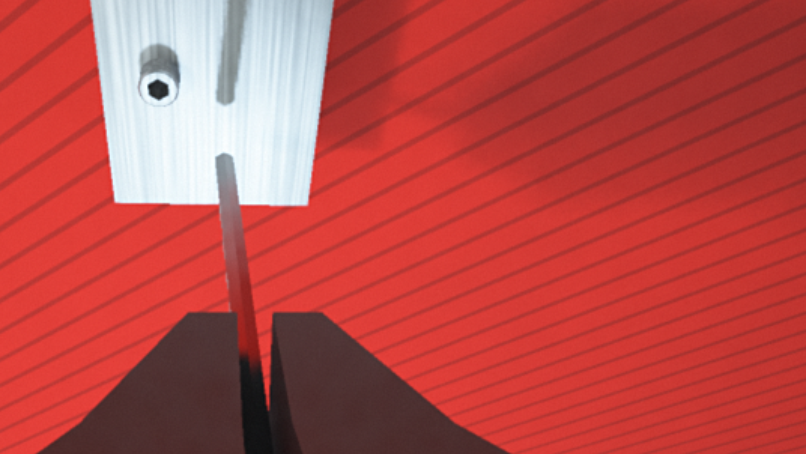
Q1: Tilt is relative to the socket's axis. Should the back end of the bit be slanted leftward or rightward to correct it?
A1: It should be slanted leftward.
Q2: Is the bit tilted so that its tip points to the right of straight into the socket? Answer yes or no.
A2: no
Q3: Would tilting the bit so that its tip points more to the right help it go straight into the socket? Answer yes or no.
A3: yes
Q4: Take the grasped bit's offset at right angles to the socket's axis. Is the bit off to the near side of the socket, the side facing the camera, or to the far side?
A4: far
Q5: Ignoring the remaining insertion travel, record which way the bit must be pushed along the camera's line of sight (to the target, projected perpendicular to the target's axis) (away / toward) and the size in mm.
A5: Toward, 9.1 mm
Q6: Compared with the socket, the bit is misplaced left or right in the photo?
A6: Right
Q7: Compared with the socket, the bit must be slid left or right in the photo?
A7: Left
